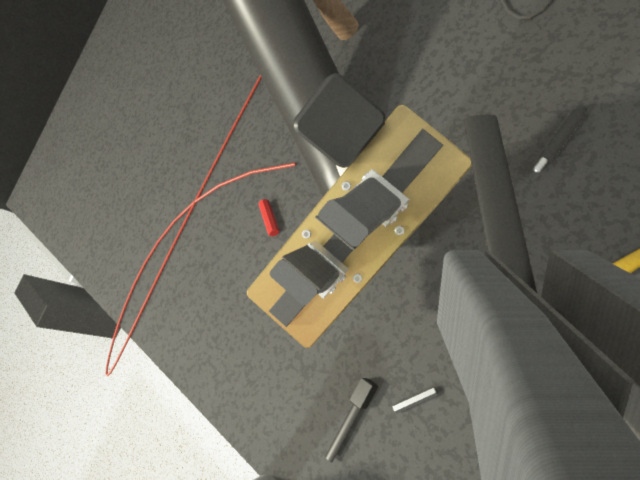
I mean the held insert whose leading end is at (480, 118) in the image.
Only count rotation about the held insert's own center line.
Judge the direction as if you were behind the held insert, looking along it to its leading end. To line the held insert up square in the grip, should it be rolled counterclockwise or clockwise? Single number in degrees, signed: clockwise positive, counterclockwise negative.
7
